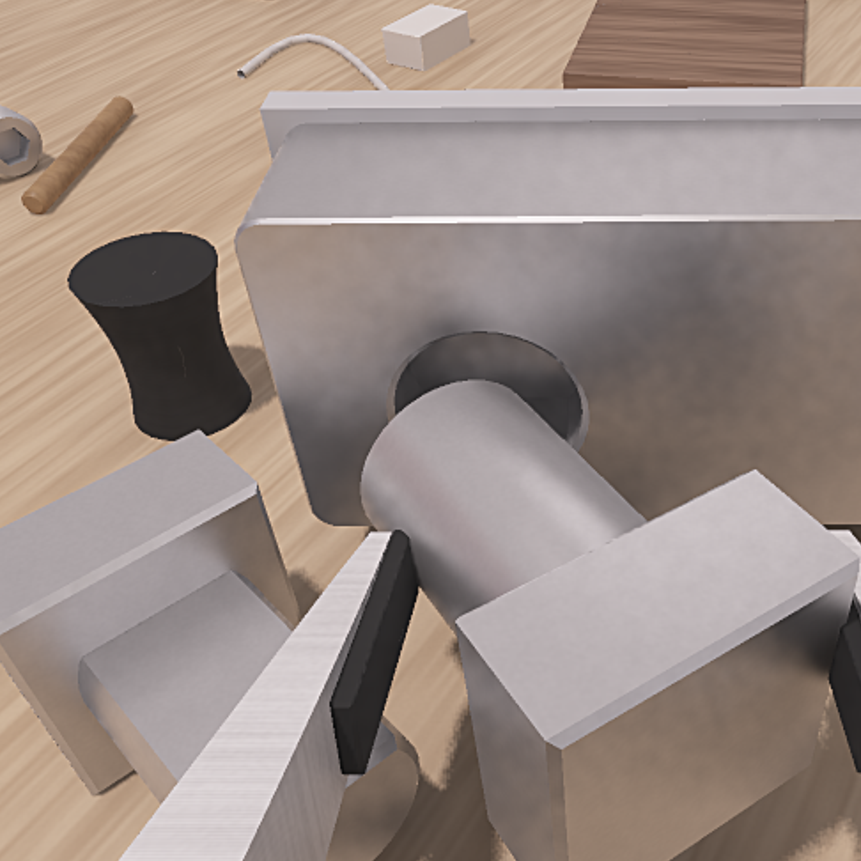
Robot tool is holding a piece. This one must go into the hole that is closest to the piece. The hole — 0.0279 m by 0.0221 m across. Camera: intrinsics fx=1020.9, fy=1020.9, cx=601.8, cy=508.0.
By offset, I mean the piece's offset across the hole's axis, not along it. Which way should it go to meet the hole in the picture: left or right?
Right

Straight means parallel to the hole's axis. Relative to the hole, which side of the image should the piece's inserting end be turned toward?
Right

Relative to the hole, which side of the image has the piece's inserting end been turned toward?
Left

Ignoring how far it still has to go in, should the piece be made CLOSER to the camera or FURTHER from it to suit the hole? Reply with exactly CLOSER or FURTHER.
CLOSER

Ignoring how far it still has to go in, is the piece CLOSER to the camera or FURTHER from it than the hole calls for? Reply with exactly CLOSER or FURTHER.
FURTHER
